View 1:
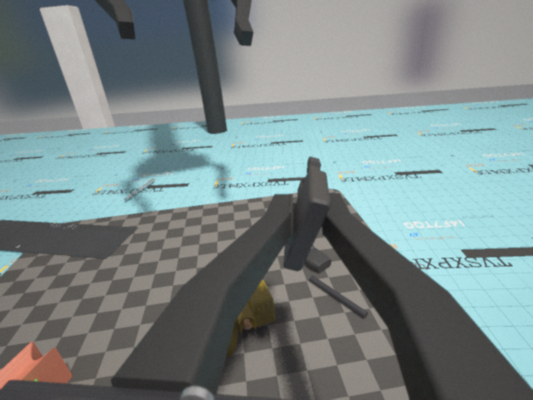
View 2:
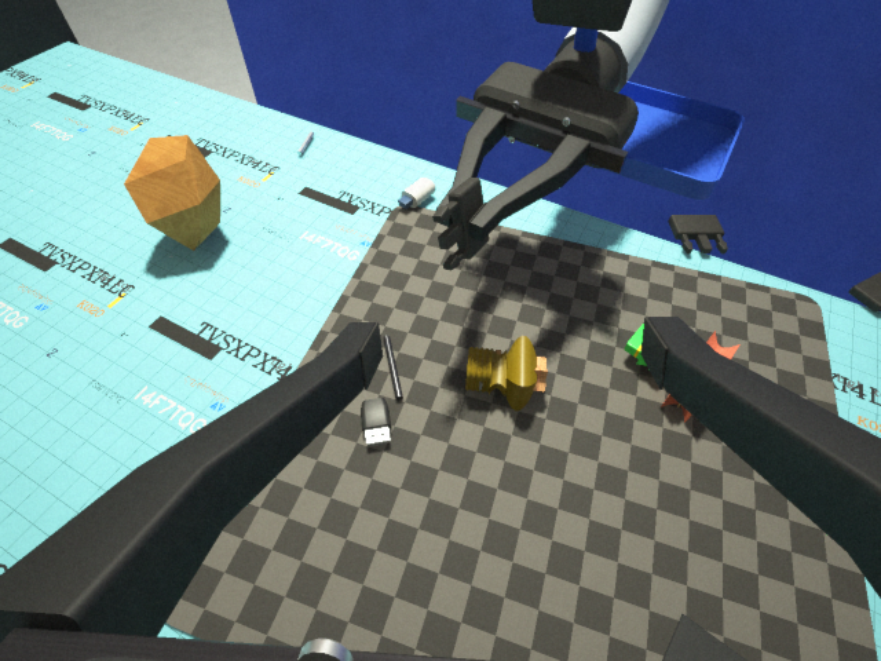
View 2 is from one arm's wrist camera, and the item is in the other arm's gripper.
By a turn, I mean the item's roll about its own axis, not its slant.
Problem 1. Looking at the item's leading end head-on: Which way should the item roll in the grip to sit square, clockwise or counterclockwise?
Clockwise

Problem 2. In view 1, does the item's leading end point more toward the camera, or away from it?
Away
